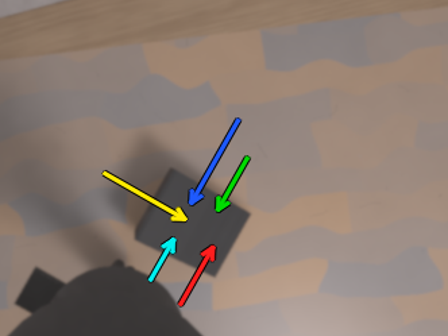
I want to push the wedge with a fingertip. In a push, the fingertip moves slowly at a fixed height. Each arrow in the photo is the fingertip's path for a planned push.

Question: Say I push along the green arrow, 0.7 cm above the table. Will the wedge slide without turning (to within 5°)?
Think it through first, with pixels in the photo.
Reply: The push goes from (247, 158) to (218, 209).
In the photo, it goes mostly down.
The center of mass is at (182, 217).
The push's line passes right of the center of mass.
Pushing down, right of the center of mass, turns it clockwise.
Answer: No.
